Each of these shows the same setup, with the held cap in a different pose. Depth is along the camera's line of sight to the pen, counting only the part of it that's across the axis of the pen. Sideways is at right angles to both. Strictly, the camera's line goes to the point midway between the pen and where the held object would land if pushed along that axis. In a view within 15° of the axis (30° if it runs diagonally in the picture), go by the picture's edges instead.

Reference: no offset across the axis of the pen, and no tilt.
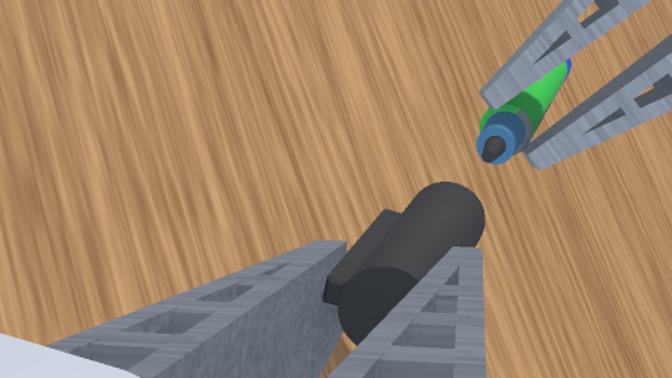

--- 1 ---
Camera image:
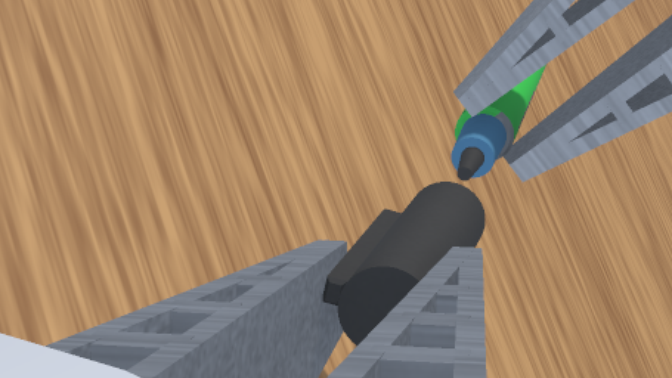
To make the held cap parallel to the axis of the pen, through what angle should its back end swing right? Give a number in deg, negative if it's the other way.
3
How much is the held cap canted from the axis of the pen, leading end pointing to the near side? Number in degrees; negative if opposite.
-5
